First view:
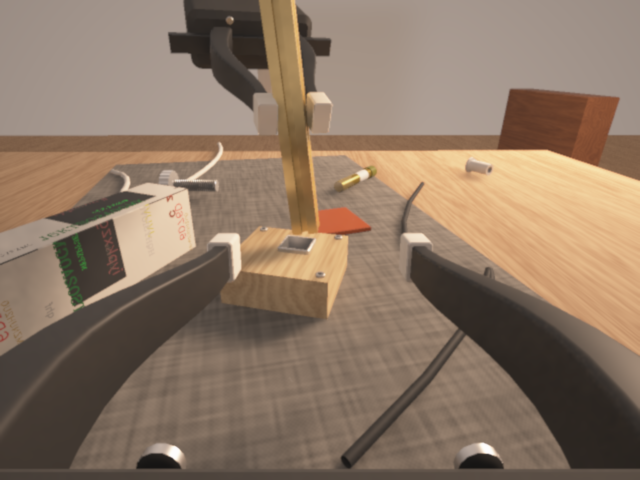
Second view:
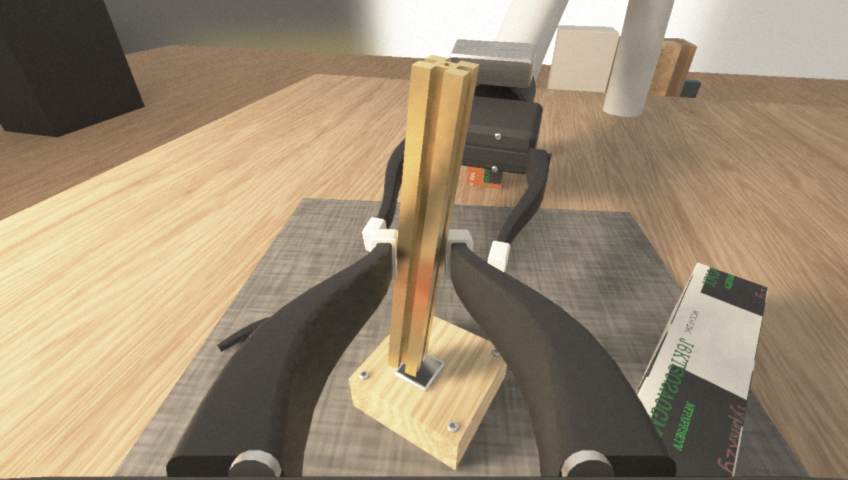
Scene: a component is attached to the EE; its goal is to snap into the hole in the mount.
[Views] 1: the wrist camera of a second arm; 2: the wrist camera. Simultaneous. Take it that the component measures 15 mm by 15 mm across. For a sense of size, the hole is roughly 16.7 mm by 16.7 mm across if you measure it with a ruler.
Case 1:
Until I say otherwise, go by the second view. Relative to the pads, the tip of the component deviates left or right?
left
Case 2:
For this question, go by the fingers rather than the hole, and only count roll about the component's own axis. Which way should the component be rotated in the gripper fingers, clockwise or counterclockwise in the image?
Counterclockwise
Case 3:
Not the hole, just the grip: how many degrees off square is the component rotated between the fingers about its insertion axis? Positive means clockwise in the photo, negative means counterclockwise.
23°
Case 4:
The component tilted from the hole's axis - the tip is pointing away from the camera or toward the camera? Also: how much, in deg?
4 degrees away
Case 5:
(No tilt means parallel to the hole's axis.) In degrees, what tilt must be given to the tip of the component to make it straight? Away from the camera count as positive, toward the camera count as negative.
-4°
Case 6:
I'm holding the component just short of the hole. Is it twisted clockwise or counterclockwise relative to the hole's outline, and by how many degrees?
Counterclockwise, 10 degrees.
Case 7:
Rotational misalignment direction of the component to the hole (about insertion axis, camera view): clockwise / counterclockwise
counterclockwise
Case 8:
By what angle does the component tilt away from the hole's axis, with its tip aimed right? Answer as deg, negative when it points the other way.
-6
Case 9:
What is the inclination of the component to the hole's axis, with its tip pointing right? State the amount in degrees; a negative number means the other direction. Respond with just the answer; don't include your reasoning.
-6
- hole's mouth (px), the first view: (297, 242)
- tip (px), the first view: (306, 229)
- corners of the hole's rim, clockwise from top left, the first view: (288, 235), (314, 238), (306, 250), (279, 246)
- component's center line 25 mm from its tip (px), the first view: (301, 189)
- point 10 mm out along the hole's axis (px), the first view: (297, 227)
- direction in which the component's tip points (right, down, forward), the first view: [0.10, 0.91, 0.39]
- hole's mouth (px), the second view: (419, 367)
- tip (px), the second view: (407, 358)
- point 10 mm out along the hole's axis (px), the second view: (419, 354)
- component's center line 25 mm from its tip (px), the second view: (411, 326)
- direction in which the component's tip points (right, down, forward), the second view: [-0.10, 0.78, 0.61]
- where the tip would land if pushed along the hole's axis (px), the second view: (407, 368)
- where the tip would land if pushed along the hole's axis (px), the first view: (306, 240)
